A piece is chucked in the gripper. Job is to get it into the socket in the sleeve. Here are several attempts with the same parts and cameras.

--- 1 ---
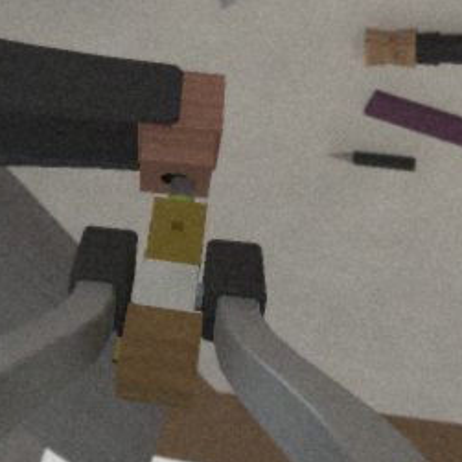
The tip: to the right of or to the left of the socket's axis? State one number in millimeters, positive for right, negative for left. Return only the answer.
1.9
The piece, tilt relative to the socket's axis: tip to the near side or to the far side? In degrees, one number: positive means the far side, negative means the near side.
1
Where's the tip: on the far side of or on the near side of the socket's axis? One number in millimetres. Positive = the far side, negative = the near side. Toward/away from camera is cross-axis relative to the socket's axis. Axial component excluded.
0.1
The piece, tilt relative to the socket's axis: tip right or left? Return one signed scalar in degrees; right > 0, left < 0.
2
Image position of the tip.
(183, 181)

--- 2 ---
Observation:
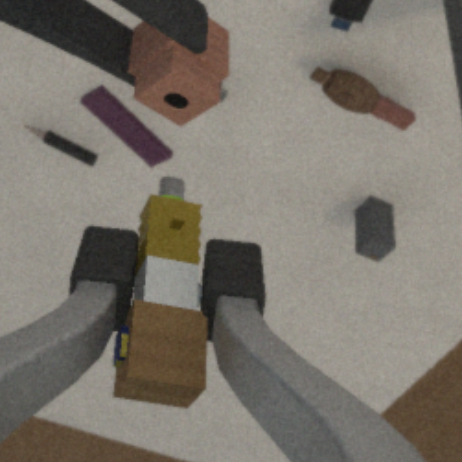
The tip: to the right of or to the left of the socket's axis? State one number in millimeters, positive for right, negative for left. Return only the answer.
0.3
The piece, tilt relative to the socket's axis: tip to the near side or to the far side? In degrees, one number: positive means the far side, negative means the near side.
1
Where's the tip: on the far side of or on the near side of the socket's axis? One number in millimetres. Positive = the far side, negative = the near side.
1.3
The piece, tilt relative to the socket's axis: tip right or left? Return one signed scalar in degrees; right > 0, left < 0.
0
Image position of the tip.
(172, 181)

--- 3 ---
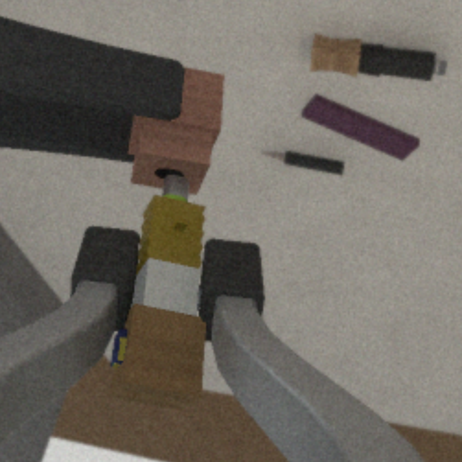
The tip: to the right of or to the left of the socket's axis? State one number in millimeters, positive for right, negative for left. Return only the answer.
1.8
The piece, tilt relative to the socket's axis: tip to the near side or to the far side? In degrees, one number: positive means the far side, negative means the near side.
0
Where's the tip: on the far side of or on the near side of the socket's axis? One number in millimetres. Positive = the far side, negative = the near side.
-0.6
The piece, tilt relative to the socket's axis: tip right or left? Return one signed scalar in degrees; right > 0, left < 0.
0
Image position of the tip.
(176, 180)

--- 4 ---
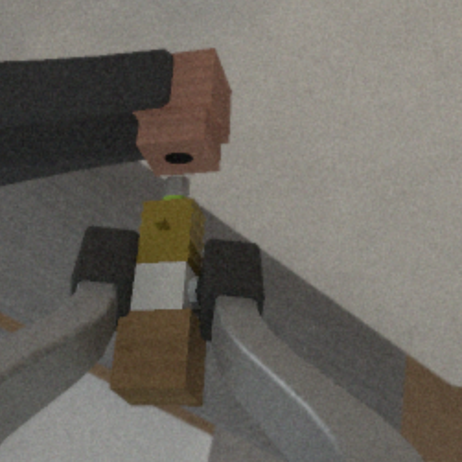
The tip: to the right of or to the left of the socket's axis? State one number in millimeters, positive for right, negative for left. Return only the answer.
0.2
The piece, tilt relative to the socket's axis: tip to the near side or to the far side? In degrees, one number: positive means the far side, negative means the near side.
0
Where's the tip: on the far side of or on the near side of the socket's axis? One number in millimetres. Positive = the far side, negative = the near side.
-0.1
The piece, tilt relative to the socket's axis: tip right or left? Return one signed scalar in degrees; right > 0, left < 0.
0
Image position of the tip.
(177, 180)

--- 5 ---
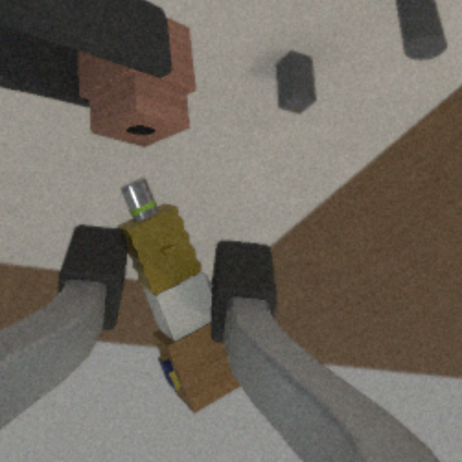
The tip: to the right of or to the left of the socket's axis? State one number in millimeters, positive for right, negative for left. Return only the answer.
-2.4
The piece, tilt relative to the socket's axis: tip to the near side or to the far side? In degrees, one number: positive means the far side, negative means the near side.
-25
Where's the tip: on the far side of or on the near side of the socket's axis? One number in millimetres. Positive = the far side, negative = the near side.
1.6
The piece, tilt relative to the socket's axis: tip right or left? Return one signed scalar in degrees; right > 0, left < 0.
-18
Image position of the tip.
(132, 182)
